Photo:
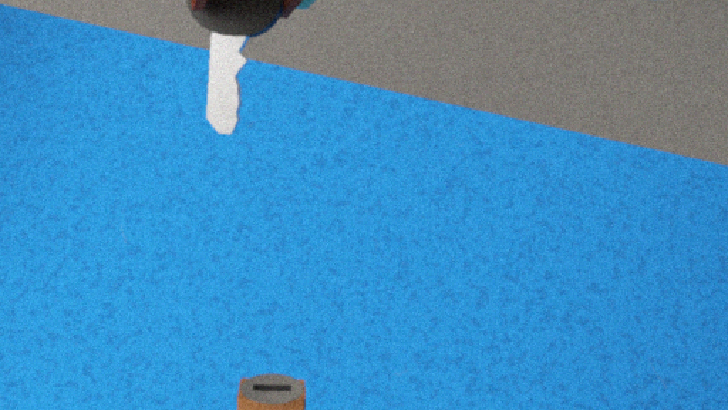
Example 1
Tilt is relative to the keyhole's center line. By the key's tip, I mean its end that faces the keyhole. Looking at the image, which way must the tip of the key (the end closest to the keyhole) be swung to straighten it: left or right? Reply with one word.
right

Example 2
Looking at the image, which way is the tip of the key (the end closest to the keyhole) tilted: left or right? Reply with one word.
left

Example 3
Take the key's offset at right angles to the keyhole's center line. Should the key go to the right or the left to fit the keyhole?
It should go to the right.

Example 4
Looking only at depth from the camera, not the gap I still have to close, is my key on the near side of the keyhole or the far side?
It's on the far side.

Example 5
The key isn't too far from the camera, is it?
Yes, it is.
